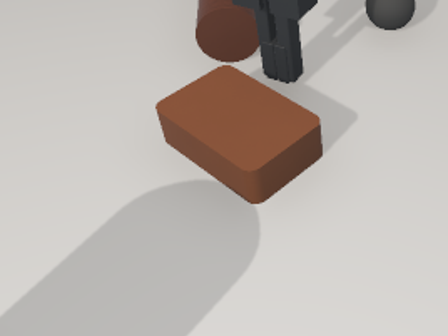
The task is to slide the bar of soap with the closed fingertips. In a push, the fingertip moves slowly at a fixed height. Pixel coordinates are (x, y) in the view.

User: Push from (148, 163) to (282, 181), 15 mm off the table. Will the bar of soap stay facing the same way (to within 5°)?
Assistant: No.
